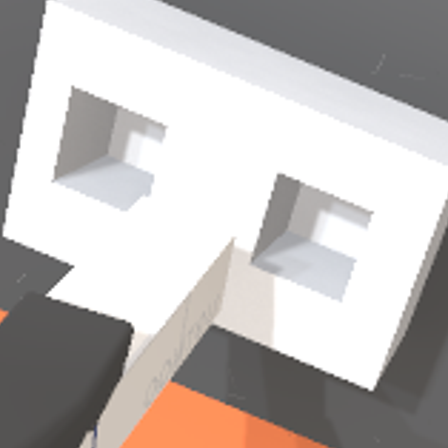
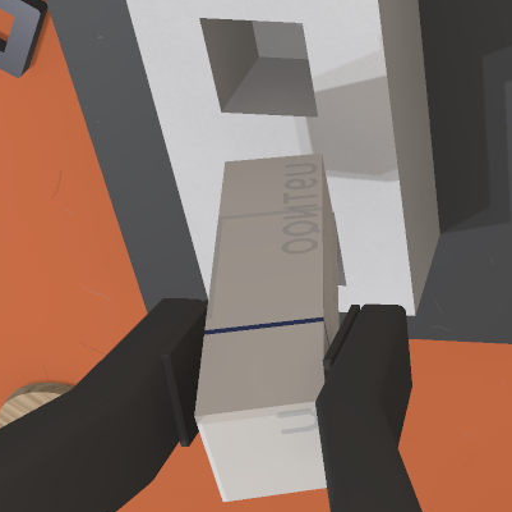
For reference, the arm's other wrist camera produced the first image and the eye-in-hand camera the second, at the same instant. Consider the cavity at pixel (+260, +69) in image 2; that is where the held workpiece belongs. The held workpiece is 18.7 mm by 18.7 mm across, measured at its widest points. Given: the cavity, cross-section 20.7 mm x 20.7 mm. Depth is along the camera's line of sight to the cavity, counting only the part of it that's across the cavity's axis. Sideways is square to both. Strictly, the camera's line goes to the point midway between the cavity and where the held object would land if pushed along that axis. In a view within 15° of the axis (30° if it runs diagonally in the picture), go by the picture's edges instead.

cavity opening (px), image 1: (310, 238)
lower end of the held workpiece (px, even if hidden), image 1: (184, 252)
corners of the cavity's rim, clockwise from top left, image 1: (277, 171), (373, 211), (341, 303), (249, 264)
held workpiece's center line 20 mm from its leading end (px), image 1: (138, 307)
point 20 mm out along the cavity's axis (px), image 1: (281, 267)
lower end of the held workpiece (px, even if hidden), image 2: (282, 195)
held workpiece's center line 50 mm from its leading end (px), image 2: (276, 348)
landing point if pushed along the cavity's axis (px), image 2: (304, 153)
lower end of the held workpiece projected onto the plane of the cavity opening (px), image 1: (215, 229)

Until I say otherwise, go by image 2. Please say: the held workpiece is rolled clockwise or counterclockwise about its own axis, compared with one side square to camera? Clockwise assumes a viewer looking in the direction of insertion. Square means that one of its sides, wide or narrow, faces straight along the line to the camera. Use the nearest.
counterclockwise

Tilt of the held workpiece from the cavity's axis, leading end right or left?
left

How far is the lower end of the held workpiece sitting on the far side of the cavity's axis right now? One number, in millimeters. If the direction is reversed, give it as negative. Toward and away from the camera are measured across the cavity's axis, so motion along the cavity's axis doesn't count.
12.3

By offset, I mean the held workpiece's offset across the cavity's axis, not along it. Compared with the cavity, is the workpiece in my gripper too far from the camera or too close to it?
It's too far from the camera.

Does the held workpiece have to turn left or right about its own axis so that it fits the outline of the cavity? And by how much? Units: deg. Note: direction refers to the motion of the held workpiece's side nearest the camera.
right, 1 degree

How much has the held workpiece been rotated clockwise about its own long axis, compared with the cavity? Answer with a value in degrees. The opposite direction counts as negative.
-1
